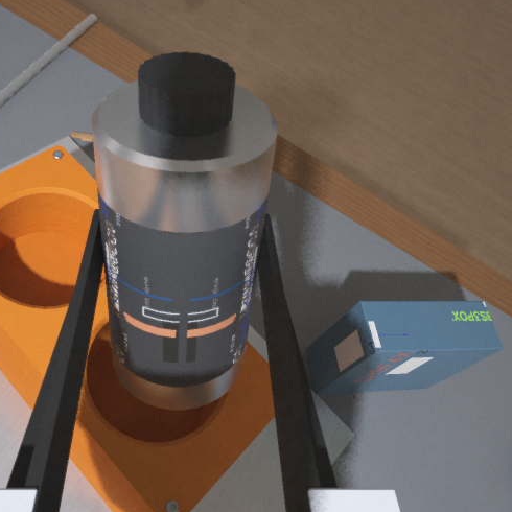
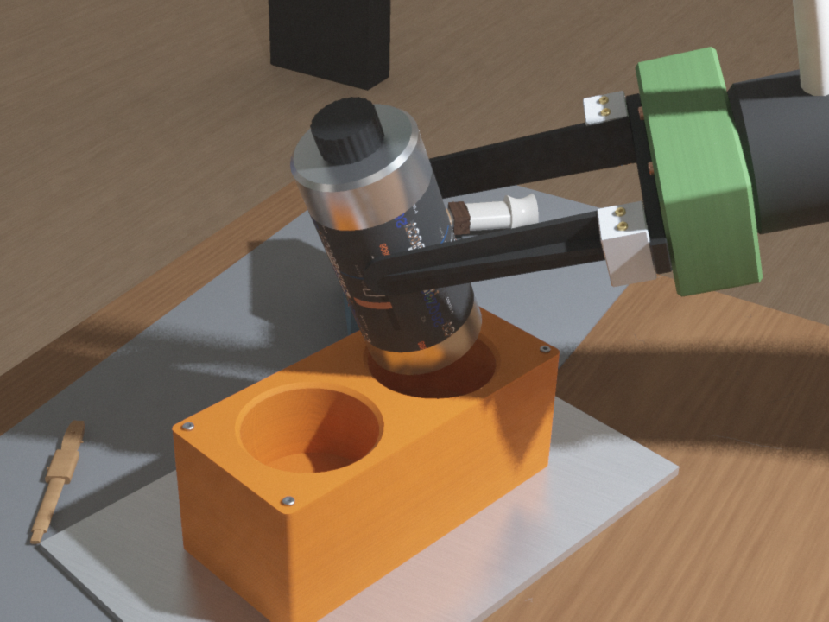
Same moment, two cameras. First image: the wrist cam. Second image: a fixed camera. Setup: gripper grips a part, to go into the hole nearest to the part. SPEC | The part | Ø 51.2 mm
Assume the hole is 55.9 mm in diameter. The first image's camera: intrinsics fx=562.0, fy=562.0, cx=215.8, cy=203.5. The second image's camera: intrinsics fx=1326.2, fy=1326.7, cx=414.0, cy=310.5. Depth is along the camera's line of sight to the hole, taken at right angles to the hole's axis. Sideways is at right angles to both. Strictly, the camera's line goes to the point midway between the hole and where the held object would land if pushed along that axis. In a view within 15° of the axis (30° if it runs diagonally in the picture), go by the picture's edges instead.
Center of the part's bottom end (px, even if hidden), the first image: (178, 353)
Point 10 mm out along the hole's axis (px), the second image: (432, 338)
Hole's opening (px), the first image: (158, 366)
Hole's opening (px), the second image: (431, 357)
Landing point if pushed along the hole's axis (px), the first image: (174, 360)

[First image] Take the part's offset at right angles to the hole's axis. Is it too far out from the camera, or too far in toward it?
Too far out from the camera, 5.7 mm.

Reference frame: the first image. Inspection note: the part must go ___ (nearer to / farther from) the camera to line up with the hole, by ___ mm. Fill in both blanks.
Nearer to, 5.7 mm
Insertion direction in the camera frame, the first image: [-0.27, 0.55, 0.79]
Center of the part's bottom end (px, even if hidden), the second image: (425, 333)

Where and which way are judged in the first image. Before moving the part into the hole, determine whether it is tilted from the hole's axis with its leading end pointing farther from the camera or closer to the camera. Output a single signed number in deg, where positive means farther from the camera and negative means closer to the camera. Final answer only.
-10
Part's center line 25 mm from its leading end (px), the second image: (410, 293)

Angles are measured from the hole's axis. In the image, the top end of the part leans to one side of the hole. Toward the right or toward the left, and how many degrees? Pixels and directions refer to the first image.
Toward the left, 18°

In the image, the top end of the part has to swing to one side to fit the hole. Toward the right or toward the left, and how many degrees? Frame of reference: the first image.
Toward the right, 18°
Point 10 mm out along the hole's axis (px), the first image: (163, 358)
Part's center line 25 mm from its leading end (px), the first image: (179, 311)

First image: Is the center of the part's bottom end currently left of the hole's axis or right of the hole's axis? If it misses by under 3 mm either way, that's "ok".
Right
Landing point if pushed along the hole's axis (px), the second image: (425, 349)

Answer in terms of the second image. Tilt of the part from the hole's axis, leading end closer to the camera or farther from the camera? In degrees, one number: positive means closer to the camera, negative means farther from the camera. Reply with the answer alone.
-12

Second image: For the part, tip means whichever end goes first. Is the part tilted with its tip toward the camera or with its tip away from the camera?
It's tilted 12° with its tip away from the camera.
